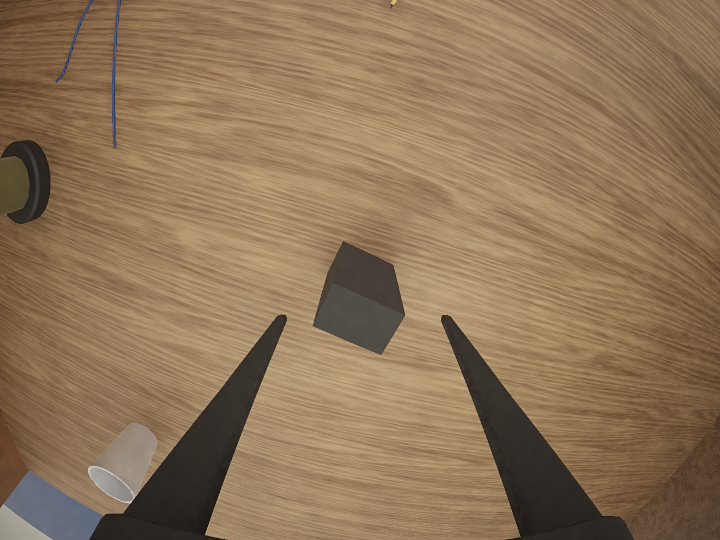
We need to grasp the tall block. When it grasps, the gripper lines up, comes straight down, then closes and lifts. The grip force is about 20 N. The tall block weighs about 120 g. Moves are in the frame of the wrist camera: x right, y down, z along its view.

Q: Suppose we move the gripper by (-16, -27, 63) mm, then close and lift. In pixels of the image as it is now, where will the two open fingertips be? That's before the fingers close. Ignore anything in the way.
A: (281, 261) and (392, 261)

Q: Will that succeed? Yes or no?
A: No

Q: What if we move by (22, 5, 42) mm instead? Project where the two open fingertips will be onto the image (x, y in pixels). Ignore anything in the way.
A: (340, 318) and (461, 317)

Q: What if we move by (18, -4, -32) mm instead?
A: (320, 319) and (508, 317)

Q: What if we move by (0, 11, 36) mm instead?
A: (300, 330) and (425, 330)
